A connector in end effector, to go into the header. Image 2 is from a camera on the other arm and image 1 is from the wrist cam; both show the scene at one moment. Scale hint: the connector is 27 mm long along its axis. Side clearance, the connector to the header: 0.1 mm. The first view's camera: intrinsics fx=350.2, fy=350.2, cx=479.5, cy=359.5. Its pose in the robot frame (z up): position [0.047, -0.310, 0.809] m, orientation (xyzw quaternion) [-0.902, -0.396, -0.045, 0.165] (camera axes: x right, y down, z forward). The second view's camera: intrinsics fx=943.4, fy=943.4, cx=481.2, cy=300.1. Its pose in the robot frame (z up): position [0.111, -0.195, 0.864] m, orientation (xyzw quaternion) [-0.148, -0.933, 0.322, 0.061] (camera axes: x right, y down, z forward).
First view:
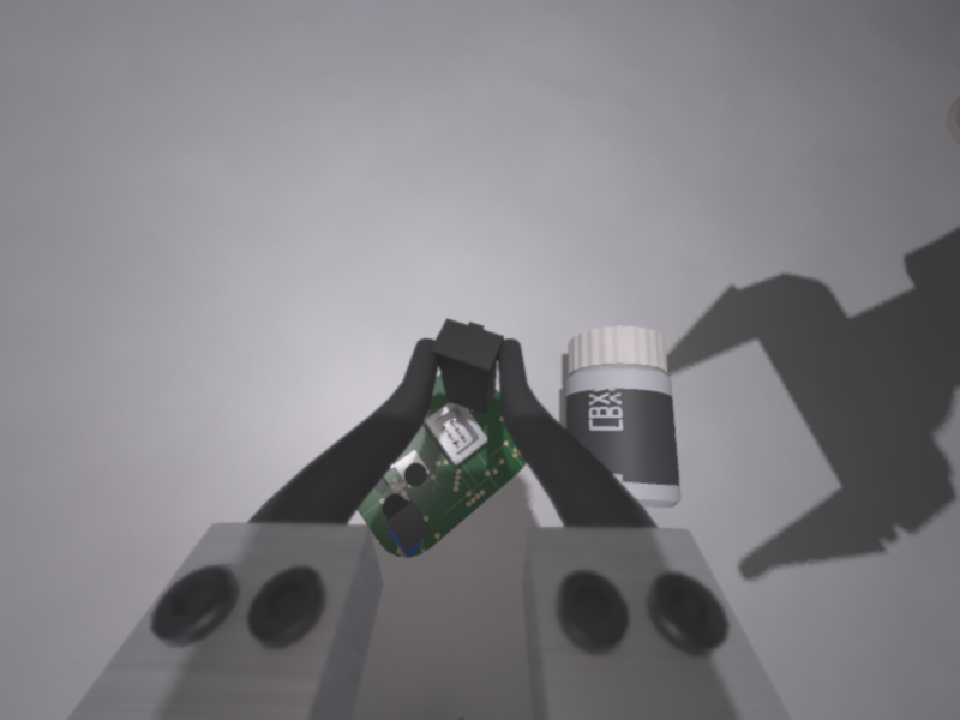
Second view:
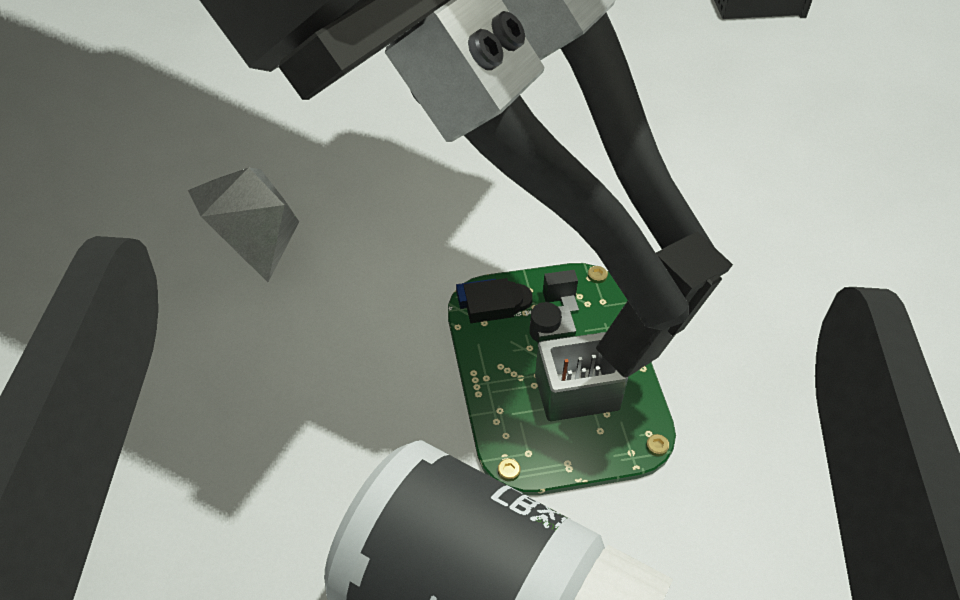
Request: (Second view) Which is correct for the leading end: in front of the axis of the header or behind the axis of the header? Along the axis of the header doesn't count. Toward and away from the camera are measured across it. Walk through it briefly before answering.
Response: Leading end at [627, 352], header at [582, 360]
Gap along the axis ≈ 11.2 mm
Pushed straight in, it lands at [619, 384]
Its miss has a component of 15.6 px toward the viewer
Scale that way ≈ 3.97 px/mm
Offset = 15.6 / 3.97 = 3.9 mm
So: In front
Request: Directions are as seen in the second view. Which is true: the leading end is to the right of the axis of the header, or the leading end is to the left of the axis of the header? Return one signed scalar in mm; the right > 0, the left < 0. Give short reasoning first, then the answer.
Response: Leading end at [627, 352], header at [582, 360]
Gap along the axis ≈ 11.2 mm
Pushed straight in, it lands at [619, 384]
Its miss has a component of 41.0 px to the right
Scale that way ≈ 4.88 px/mm
Offset = 41.0 / 4.88 = 8.4 mm
So: 8.4
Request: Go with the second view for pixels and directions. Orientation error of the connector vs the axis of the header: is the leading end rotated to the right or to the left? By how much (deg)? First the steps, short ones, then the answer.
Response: Leading end at [627, 352]
20 mm back along its center line: [675, 285]
If it were straight, that would be at [643, 288]
The difference has a component of 32.0 px to the right
At about 5.64 px/mm, that's 32.0 / 5.64 = 5.7 mm
Its tail end leans asin(5.7 / 20) = 17° that way, so its leading end points to the left
So: Left, 17°
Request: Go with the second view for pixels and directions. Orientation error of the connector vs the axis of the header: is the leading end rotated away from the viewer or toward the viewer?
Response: Toward
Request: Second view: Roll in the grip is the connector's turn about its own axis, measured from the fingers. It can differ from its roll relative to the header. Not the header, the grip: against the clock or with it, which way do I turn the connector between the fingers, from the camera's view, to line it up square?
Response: against
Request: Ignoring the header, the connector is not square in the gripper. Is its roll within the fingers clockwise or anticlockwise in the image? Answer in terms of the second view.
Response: Clockwise
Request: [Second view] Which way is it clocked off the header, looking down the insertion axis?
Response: Counterclockwise
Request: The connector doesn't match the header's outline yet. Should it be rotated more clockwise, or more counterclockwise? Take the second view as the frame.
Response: It should be rotated more clockwise.
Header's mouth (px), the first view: [457, 430]
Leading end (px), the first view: [471, 394]
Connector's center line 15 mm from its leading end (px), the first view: [469, 369]
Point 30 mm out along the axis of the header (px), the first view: [477, 420]
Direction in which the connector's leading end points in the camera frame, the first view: [0.01, 0.50, 0.87]
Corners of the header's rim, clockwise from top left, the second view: [549, 347], [605, 339], [616, 372], [559, 381]
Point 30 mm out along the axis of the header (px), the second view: [599, 267]
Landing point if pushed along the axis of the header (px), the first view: [464, 400]
